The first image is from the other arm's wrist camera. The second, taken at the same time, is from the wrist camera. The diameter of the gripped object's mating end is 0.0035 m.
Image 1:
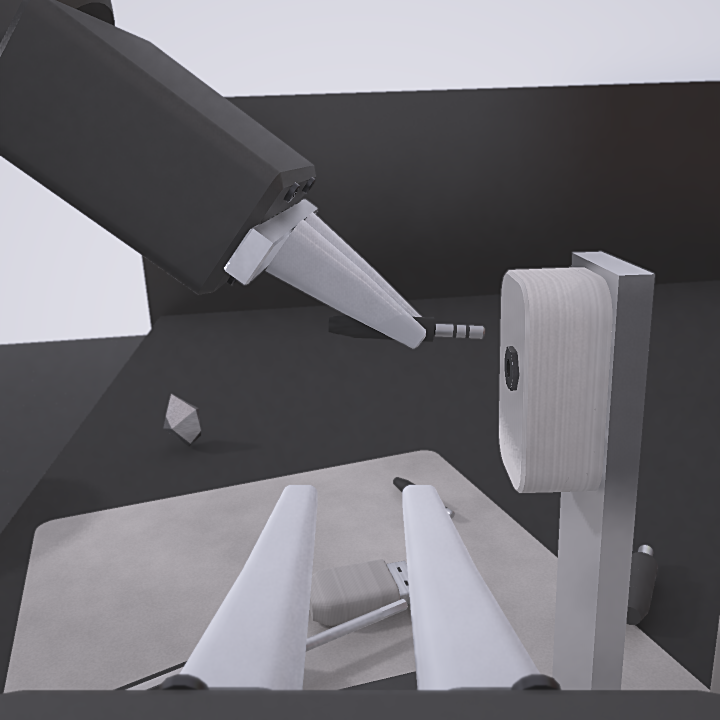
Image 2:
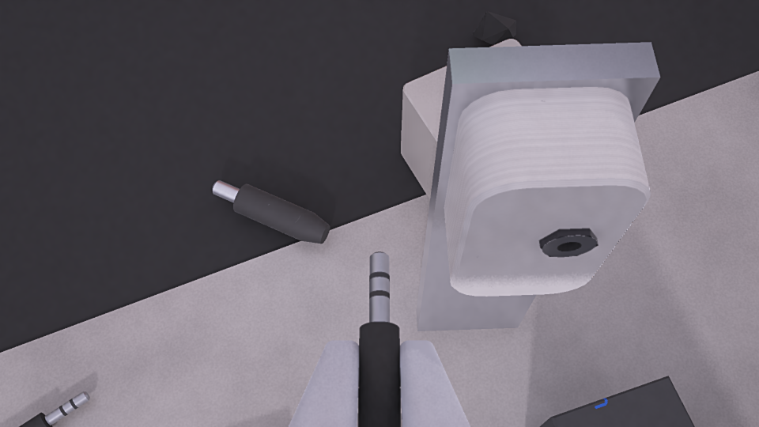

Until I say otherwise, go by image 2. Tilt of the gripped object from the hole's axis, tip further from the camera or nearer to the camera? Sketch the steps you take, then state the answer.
If it were straight, the gripped object would be seen about 67° from end-on
It's seen about 62° from end-on
Its tail end leans 67 - 62 = 5° nearer to the camera, so its tip points further from the camera
Answer: further
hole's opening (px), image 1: (508, 368)
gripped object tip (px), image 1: (484, 332)
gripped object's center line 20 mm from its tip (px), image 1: (411, 328)
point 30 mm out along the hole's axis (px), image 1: (377, 372)
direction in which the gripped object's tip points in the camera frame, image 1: [1.00, 0.05, -0.03]
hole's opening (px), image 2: (569, 246)
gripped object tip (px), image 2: (379, 254)
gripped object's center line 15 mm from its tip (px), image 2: (379, 334)
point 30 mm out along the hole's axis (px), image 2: (598, 419)
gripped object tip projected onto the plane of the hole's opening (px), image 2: (379, 253)
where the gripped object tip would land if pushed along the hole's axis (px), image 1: (485, 332)
